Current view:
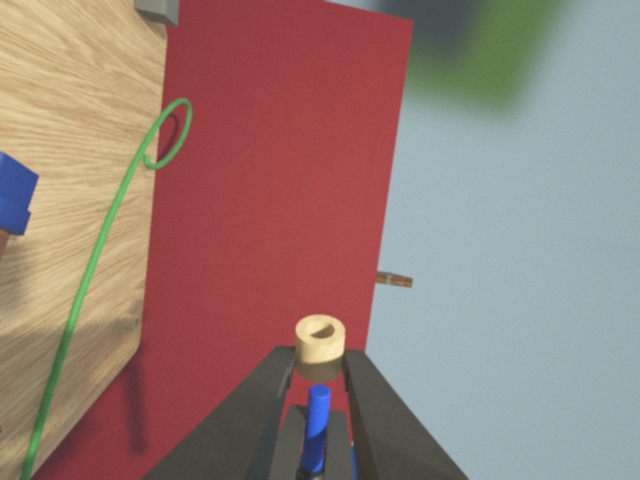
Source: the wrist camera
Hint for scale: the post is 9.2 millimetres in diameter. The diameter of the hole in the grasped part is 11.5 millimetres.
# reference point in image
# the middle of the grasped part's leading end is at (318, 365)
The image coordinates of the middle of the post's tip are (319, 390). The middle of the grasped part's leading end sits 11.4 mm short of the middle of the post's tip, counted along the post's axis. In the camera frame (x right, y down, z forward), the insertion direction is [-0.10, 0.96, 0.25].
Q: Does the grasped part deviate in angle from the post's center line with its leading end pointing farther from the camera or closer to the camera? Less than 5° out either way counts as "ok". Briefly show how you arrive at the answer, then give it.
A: Leading end at (318, 365)
10 mm back along its center line: (319, 346)
If it were straight, that would be at (320, 344)
The difference has a component of 2.1 px closer to the camera
At about 1.3 px/mm, that's 2.1 / 1.3 = 1.6 mm
Its tail end leans asin(1.6 / 10) = 9° that way, so its leading end points farther from the camera
So: farther
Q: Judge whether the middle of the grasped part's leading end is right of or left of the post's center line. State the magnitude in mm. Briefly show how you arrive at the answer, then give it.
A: Leading end at (318, 365), post at (319, 390)
Gap along the axis ≈ 11.4 mm
Pushed straight on, it lands at (315, 389)
Its miss has a component of 3.9 px left
Scale that way ≈ 2.39 px/mm
Offset = 3.9 / 2.39 = 1.6 mm
So: left, 1.6 mm
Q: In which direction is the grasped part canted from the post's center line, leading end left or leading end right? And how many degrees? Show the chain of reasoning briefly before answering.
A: Leading end at (318, 365)
10 mm back along its center line: (319, 346)
If it were straight, that would be at (320, 344)
The difference has a component of 1.1 px left
At about 2.49 px/mm, that's 1.1 / 2.49 = 0.4 mm
Its tail end leans asin(0.4 / 10) = 2° that way, so its leading end points right
So: right, 2°
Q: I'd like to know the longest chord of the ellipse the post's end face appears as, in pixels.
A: 19 px
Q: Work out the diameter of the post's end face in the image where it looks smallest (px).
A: 12 px
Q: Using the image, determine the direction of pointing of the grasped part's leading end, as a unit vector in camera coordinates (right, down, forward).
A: [-0.04, 0.92, 0.40]
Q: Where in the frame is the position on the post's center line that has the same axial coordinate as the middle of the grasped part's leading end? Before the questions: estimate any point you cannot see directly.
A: (322, 366)
